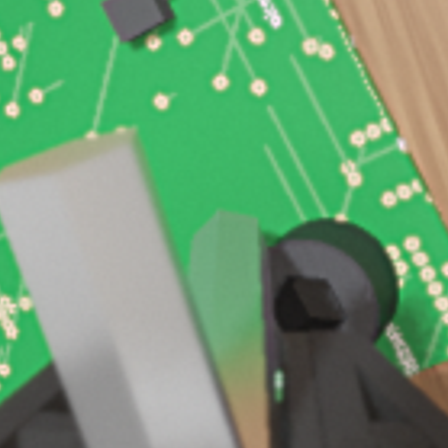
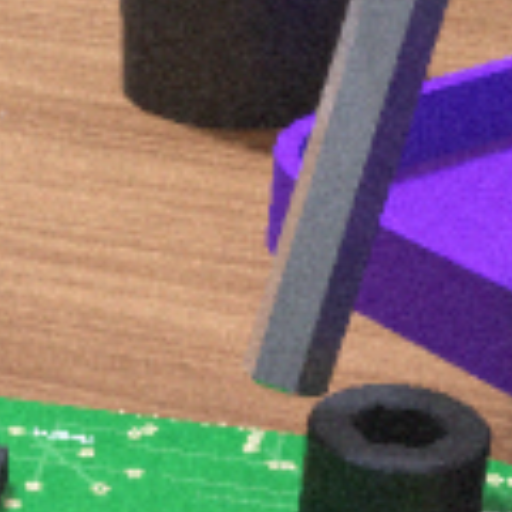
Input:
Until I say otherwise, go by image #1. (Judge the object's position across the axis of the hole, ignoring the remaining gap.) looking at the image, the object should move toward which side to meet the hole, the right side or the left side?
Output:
the right side
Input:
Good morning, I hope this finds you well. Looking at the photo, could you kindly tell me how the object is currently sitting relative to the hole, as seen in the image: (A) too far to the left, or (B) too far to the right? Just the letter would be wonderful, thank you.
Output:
A
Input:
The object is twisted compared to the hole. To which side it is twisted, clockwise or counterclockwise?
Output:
Clockwise
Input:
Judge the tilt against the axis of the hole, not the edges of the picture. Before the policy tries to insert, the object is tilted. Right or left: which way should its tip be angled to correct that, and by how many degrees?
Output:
Right, 18.8 degrees
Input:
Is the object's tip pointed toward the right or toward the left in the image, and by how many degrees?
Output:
Toward the left, 18.8°
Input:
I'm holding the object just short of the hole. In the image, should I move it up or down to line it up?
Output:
down
